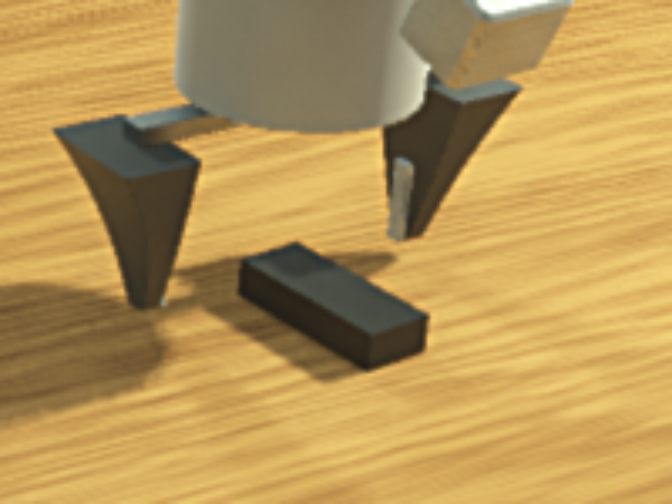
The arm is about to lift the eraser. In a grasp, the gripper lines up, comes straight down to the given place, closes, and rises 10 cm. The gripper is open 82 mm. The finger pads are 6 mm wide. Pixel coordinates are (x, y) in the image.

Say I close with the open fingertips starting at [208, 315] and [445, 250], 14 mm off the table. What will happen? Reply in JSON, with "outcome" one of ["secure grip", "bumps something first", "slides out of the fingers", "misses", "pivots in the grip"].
{"outcome": "misses"}
